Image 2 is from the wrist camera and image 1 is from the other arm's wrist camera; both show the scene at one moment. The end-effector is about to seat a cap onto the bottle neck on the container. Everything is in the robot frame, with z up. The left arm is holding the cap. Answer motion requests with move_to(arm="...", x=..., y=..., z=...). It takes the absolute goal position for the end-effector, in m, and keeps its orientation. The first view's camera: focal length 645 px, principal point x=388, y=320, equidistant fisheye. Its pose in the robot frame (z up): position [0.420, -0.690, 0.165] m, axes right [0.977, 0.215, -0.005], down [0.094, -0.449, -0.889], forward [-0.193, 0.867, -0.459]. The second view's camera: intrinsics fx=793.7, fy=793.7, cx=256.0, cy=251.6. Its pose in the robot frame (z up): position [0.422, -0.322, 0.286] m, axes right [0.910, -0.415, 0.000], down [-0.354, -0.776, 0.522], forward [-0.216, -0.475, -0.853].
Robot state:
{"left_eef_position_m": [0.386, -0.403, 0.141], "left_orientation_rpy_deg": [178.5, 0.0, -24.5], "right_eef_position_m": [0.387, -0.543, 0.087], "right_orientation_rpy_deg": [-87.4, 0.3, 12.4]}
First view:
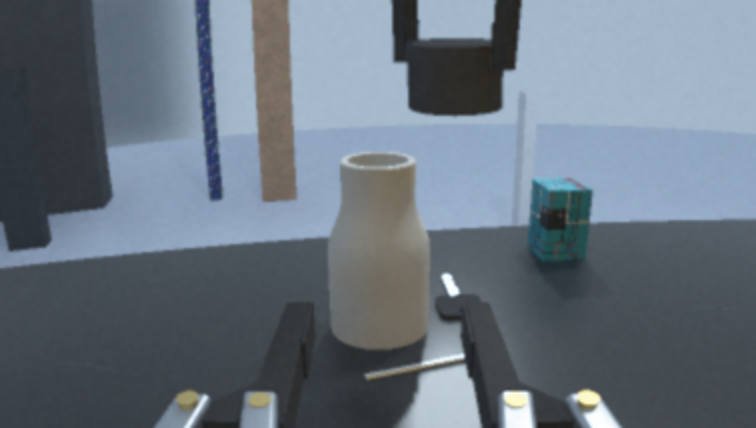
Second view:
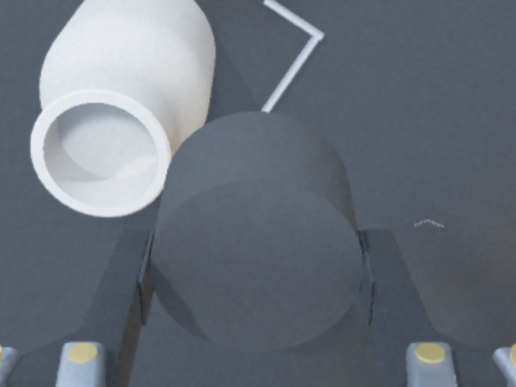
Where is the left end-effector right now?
[0.386, -0.403, 0.141]
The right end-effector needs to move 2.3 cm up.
move_to(arm="right", x=0.387, y=-0.543, z=0.110)
